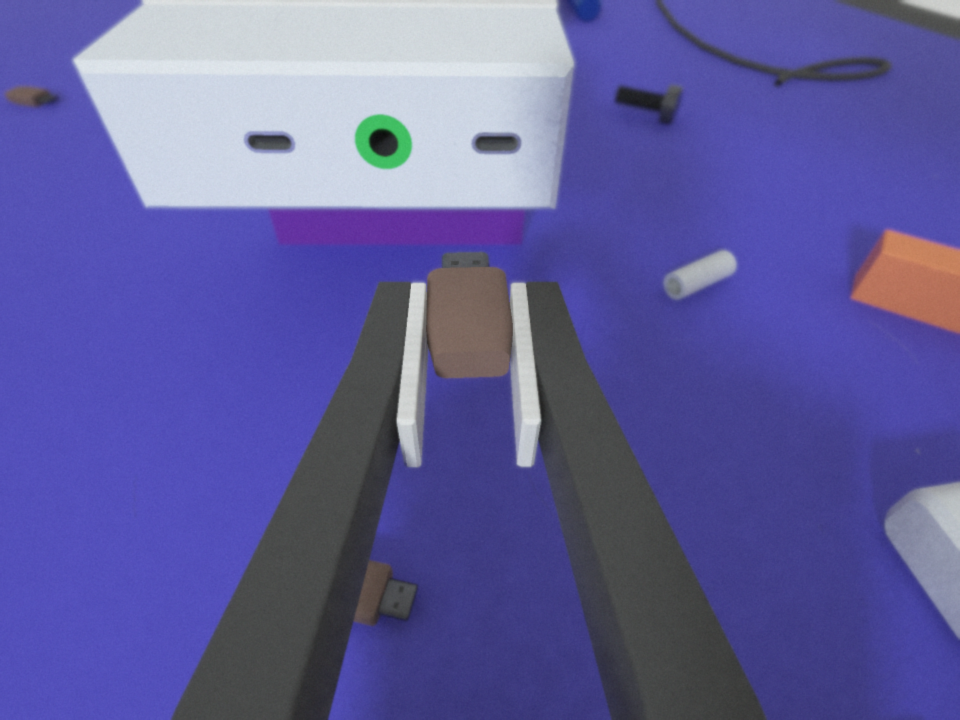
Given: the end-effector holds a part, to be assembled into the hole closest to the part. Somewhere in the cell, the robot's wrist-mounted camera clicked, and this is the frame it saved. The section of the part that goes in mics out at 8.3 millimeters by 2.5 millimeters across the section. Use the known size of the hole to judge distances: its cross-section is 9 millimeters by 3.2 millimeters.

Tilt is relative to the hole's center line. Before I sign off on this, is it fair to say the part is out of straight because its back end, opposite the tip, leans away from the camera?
No

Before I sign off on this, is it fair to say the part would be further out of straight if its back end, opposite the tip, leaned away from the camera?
No

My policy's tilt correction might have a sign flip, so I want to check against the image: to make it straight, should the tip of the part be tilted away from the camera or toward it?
The tip should be tilted toward the camera.

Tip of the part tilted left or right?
Left

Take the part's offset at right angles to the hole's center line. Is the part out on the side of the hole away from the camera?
Yes

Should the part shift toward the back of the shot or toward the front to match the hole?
Toward the front

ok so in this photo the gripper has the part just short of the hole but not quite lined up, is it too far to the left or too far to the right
too far to the left
